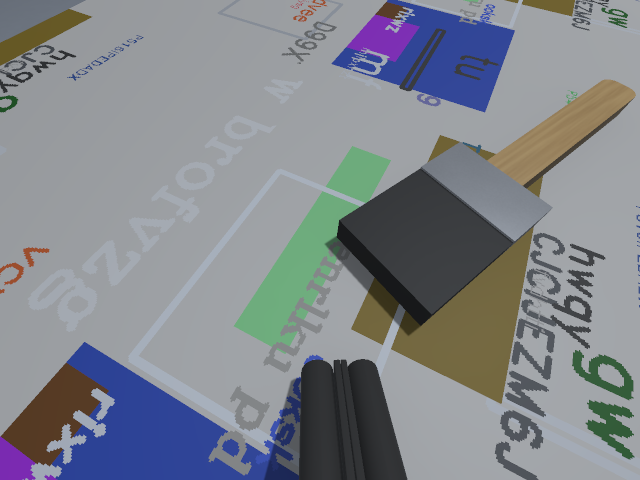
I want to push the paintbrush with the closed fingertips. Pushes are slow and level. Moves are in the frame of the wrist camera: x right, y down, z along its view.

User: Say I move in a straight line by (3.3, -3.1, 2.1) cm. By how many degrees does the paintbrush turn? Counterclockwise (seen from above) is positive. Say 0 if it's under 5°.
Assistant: 0
